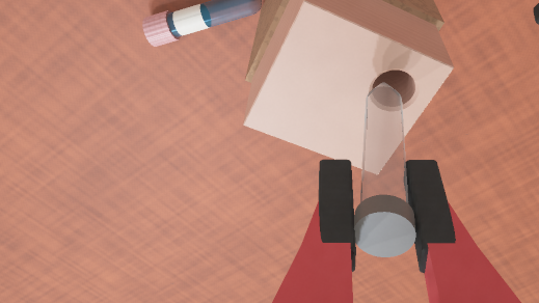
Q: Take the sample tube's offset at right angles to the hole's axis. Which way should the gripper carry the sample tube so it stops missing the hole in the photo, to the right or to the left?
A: It should carry it to the right.
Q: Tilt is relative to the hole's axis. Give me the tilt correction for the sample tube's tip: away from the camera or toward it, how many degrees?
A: Toward the camera, 3.7°
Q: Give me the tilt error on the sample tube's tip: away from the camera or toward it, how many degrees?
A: Away from the camera, 3.7°
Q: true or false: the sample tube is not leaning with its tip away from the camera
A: false
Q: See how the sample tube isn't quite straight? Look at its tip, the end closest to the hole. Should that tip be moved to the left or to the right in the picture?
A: Left
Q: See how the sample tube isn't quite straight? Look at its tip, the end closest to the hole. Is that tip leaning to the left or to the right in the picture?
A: Right
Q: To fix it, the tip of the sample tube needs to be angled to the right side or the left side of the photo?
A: It needs to be angled to the left side.
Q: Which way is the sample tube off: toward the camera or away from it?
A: Toward the camera, 3.6 mm.
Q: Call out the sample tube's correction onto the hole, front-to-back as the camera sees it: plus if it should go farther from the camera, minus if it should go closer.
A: +3.6 mm
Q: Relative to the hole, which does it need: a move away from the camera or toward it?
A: away
